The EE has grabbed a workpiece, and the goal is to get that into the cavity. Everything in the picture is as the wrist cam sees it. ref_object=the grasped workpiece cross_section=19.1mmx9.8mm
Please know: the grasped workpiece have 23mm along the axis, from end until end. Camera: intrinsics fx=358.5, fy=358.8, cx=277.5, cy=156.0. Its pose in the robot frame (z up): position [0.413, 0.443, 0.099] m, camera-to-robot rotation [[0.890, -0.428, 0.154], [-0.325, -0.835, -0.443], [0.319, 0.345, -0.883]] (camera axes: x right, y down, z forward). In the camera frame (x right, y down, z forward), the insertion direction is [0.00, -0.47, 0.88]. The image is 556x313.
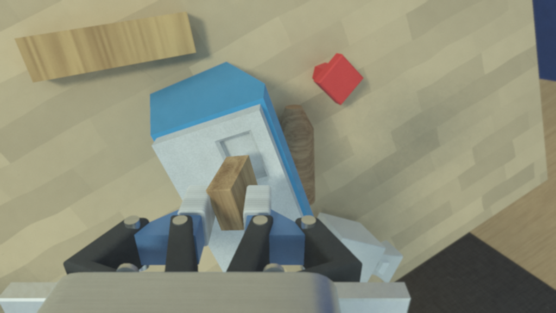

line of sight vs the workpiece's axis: 39°

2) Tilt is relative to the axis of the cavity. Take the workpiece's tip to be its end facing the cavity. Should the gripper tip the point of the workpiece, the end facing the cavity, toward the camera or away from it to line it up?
Away from it

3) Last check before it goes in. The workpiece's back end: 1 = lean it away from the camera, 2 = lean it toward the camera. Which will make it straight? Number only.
2

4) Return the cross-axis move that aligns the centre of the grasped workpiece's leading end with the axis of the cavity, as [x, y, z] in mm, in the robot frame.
[-0.7, 0.8, -0.3]

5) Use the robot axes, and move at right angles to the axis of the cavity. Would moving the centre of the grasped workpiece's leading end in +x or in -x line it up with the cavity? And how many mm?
0.7 mm -x
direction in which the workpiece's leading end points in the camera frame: [0.20, -0.52, 0.83]
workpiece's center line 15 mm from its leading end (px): [232, 196]
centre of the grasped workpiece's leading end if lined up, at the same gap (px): [241, 173]

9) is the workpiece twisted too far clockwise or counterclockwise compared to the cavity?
clockwise

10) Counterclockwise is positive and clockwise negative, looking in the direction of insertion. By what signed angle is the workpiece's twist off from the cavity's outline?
-7°
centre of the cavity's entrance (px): [243, 160]
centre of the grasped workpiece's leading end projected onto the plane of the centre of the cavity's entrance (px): [246, 162]
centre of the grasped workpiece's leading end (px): [243, 174]

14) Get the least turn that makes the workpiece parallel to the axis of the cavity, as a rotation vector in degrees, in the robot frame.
[0, 13, 0]

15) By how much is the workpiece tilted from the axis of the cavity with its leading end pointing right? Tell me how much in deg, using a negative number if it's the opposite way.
+11

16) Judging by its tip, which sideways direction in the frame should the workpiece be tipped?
Left
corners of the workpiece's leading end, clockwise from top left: [226, 156], [249, 154], [260, 192], [239, 193]

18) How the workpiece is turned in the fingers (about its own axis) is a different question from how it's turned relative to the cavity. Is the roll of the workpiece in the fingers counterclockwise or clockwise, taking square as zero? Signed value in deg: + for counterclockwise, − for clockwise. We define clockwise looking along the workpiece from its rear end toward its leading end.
+13
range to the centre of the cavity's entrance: 16.0 cm

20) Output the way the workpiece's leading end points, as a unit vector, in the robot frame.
[0.53, 0.00, -0.85]
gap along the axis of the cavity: 11.0 mm
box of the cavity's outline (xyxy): [218, 133, 267, 186]
